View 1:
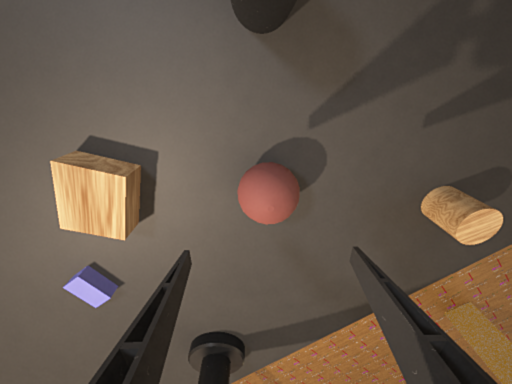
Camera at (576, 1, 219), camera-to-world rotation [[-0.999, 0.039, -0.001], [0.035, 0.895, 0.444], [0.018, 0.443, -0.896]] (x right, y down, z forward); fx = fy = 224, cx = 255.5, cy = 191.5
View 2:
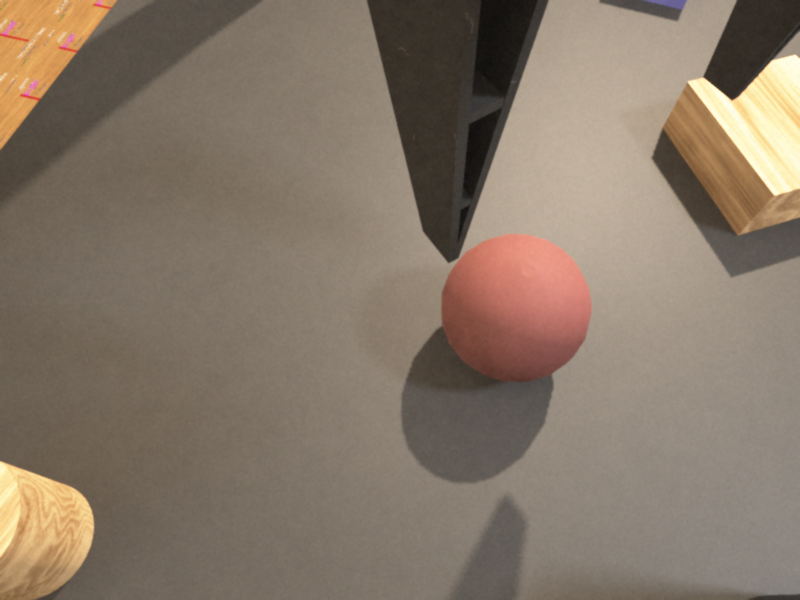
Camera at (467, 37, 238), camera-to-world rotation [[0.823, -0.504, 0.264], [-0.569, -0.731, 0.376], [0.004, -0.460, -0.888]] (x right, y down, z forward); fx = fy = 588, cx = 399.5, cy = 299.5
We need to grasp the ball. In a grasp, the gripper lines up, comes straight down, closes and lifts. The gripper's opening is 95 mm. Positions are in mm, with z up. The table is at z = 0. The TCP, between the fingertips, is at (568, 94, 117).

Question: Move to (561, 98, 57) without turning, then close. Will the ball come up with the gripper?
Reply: No

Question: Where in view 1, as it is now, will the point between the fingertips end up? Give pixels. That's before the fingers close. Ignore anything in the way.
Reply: (274, 209)

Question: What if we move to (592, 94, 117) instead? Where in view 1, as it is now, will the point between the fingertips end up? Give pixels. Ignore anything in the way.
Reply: (231, 257)

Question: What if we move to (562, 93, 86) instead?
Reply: (276, 225)

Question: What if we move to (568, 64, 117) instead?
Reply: (271, 212)

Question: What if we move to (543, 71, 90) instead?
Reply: (307, 198)
